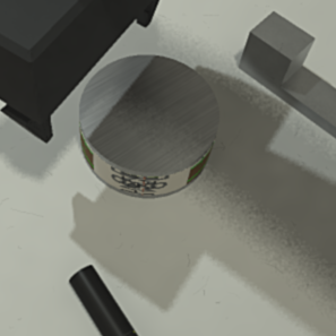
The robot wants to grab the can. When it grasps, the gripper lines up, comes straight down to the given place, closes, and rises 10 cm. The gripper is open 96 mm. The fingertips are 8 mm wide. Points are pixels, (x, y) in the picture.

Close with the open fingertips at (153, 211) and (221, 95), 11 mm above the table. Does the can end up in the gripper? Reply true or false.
false
